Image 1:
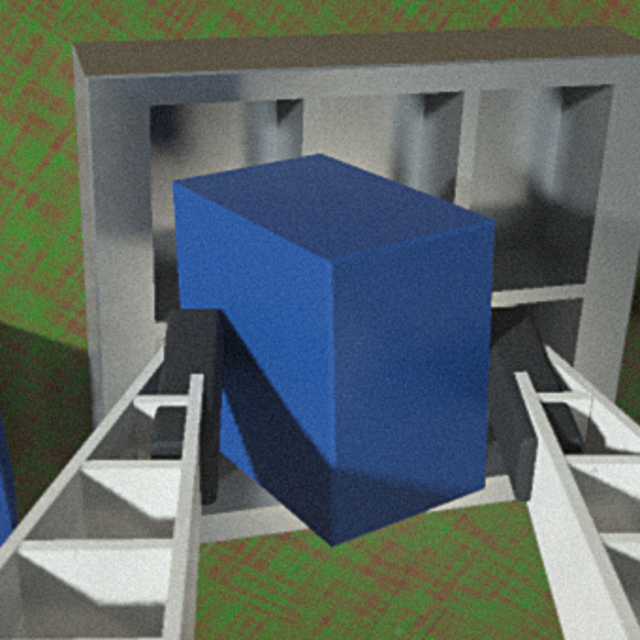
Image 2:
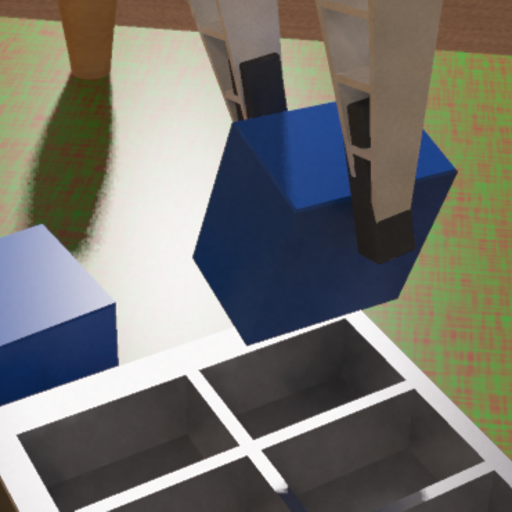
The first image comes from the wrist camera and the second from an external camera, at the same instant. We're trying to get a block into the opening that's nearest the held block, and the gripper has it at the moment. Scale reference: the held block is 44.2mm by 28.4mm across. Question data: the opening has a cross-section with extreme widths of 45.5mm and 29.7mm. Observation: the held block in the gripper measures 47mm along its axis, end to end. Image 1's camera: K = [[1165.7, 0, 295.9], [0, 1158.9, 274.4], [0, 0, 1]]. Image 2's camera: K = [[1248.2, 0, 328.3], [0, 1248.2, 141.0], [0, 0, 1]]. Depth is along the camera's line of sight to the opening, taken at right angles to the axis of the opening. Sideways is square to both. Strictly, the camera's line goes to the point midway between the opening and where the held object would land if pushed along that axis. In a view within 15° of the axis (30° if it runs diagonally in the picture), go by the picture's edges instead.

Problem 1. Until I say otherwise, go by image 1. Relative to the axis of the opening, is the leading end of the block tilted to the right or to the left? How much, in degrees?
Left, 17 degrees
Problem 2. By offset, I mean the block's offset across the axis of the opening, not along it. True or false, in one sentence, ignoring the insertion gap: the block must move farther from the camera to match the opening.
False, it must not move farther from the camera.
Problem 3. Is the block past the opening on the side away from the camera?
Yes
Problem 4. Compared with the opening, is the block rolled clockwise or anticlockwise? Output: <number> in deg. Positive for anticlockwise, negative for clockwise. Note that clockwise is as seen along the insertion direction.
2
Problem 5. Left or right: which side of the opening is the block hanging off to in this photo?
left
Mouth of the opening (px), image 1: (227, 213)
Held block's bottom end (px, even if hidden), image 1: (252, 287)
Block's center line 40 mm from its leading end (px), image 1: (387, 369)
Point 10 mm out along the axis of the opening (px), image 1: (238, 232)
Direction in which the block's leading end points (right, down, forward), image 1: [-0.52, -0.29, 0.80]
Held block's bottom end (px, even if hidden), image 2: (295, 280)
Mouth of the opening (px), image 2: (302, 375)
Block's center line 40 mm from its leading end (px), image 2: (339, 166)
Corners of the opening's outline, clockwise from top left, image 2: (197, 369), (345, 317), (406, 380), (253, 441)
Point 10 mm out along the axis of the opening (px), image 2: (303, 344)
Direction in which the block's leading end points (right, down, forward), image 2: [-0.26, 0.71, 0.65]
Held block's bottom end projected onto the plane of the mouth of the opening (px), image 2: (291, 373)
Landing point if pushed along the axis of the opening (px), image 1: (218, 224)
